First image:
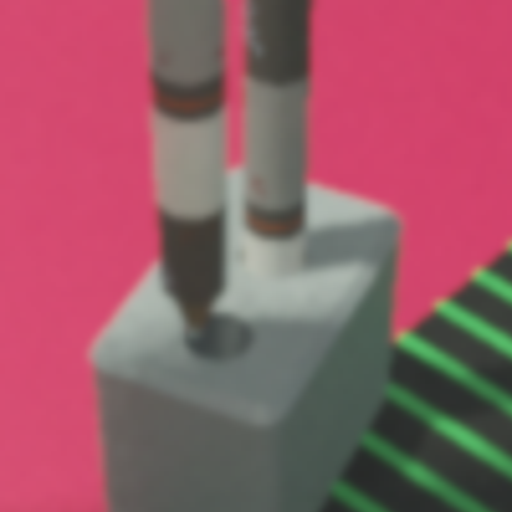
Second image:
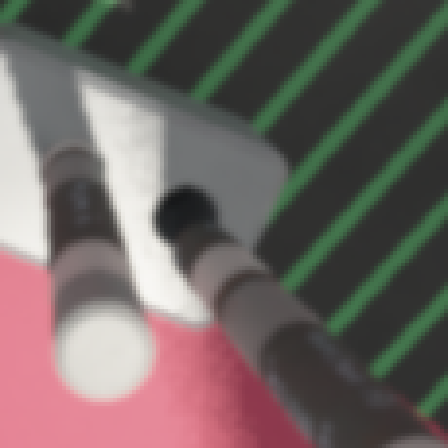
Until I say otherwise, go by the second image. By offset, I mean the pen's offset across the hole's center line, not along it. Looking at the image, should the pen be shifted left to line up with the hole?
Yes

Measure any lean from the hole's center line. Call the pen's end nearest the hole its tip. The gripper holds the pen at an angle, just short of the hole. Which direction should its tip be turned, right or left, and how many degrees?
Right, 4 degrees

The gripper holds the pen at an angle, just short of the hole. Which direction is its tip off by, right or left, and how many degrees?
Left, 4 degrees

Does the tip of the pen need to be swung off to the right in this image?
Yes.

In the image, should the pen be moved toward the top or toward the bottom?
Top

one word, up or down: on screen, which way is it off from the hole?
down

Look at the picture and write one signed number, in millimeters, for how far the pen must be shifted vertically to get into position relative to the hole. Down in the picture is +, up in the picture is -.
-3 mm
